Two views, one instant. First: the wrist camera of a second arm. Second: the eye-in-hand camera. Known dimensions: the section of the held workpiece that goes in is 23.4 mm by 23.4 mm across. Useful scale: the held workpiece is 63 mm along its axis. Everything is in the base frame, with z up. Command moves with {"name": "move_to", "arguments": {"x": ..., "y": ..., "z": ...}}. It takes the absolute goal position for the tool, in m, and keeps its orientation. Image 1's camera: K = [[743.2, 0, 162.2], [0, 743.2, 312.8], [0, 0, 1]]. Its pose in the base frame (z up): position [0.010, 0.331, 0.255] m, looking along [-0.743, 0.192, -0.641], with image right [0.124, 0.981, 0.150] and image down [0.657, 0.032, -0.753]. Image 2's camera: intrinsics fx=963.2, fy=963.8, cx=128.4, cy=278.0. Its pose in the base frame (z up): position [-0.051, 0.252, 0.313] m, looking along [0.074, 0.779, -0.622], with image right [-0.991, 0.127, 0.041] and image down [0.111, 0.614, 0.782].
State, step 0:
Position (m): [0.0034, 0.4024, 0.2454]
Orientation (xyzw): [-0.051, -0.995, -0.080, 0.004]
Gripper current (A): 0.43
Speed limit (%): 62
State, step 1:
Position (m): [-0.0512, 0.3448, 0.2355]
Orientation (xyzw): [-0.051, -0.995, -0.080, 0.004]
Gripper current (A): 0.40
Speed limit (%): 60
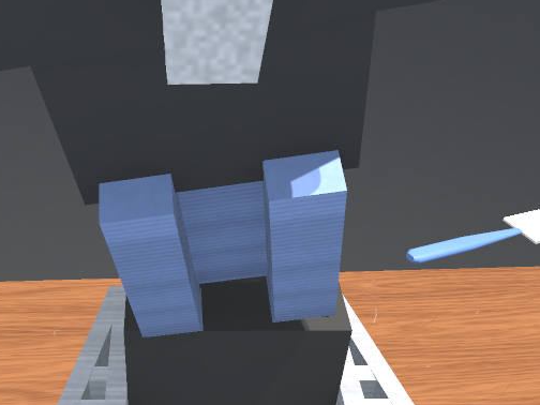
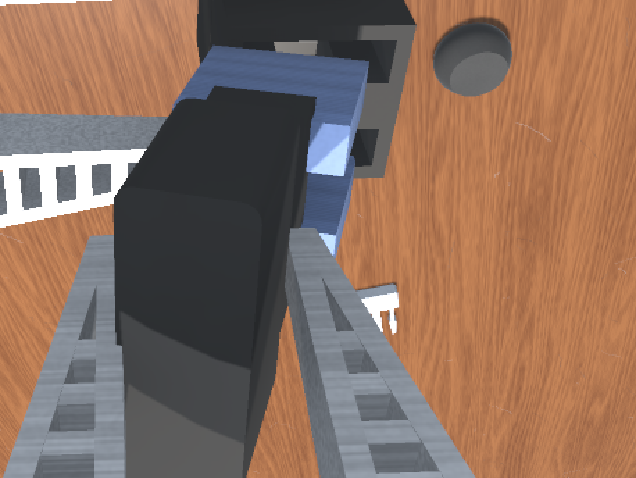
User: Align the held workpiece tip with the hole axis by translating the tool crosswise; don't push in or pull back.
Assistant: {"name": "move_to", "arguments": {"x": -0.0561, "y": 0.3462, "z": 0.2357}}
